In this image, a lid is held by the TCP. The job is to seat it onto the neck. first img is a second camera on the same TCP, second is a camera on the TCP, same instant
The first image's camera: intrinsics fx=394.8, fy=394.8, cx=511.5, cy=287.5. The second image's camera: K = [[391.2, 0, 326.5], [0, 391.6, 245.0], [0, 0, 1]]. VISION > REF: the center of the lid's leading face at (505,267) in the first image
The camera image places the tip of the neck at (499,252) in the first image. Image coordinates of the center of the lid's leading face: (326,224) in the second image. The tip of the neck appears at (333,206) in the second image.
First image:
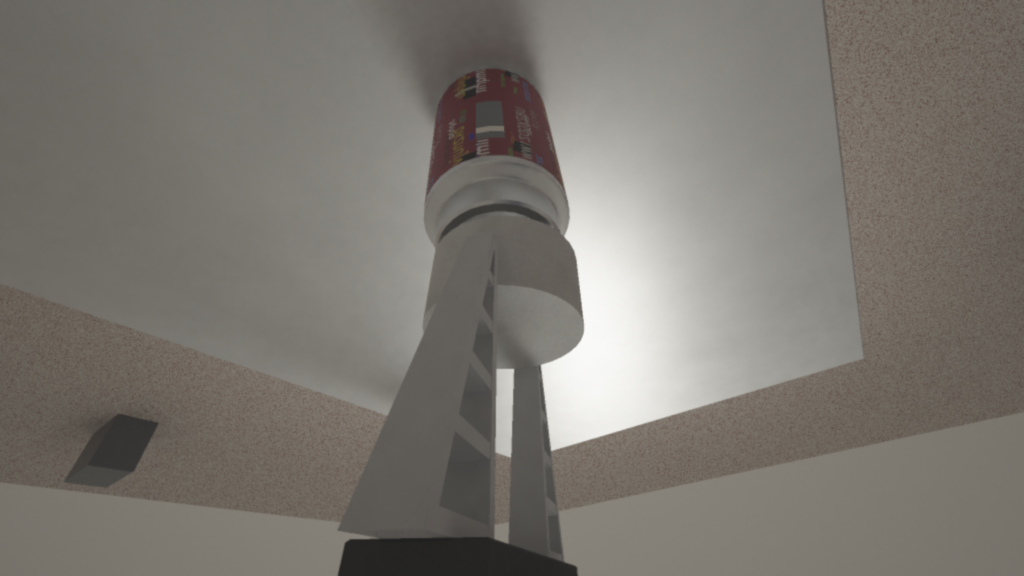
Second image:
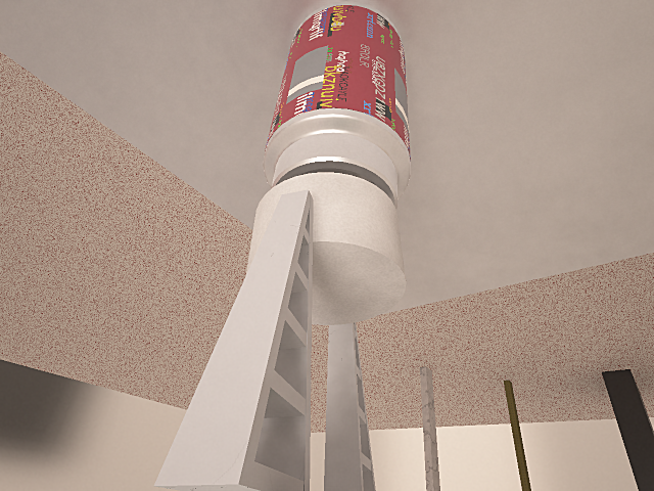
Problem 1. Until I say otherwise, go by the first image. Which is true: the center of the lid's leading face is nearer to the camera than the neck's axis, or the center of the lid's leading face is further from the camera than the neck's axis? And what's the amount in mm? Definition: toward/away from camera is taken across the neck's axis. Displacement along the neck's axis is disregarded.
0.5 mm nearer
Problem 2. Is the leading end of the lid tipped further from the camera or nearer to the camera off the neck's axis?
nearer
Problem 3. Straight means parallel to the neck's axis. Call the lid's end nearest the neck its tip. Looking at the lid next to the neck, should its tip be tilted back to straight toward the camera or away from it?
Its tip should be tilted back away from the camera.
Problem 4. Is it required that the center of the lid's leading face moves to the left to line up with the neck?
yes
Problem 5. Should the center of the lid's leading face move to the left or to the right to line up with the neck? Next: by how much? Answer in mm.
2.1 mm left
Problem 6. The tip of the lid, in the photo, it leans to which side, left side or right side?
right
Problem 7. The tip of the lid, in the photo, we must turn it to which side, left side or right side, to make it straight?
left
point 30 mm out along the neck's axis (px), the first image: (502,312)
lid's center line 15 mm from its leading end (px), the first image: (504,299)
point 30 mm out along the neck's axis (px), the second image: (327,269)
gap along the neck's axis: 9.1 mm
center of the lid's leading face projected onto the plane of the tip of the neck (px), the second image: (328,206)
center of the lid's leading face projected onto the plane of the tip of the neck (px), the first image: (504,251)
